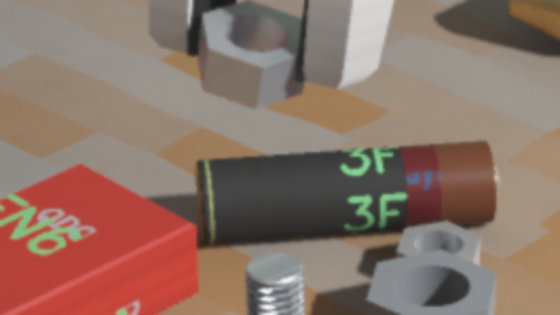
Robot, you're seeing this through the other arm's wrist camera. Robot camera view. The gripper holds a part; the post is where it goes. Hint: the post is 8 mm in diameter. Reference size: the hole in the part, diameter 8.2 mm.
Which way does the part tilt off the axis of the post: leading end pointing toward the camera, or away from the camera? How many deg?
away, 8°

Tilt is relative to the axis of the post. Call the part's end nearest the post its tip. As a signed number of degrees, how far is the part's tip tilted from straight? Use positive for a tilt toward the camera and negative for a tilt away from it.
-8°

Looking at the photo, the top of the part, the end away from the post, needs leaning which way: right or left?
left

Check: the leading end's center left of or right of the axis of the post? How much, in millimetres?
left, 2.7 mm

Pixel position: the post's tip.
[274, 266]

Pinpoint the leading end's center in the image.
[249, 76]

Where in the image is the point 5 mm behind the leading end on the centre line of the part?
[254, 44]

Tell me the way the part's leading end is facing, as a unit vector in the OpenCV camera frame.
[-0.20, 0.76, 0.61]

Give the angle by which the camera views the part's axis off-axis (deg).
54°

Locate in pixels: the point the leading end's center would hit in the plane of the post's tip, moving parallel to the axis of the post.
[254, 269]
